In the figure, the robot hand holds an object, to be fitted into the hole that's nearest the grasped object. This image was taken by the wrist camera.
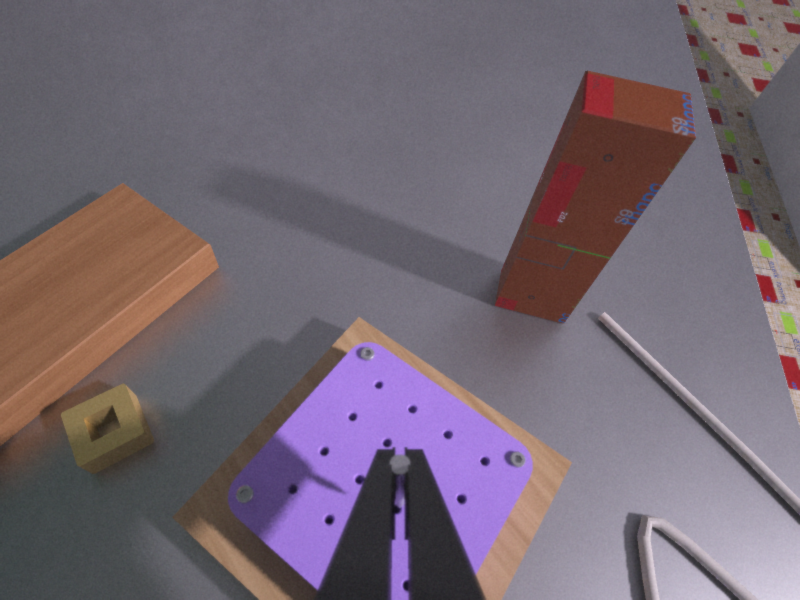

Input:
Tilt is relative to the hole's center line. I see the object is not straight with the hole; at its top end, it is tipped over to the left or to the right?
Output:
It is tipped to the left.
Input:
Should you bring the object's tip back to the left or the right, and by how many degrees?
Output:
The left, 4°
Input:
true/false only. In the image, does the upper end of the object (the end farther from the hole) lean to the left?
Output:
true
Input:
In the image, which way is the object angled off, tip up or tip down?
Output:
Tip down
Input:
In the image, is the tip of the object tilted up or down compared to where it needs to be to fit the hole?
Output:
down
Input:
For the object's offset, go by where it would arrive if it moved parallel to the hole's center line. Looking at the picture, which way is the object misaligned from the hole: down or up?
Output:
Down
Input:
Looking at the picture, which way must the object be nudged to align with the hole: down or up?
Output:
Up
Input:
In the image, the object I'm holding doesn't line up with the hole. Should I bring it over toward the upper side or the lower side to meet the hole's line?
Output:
upper
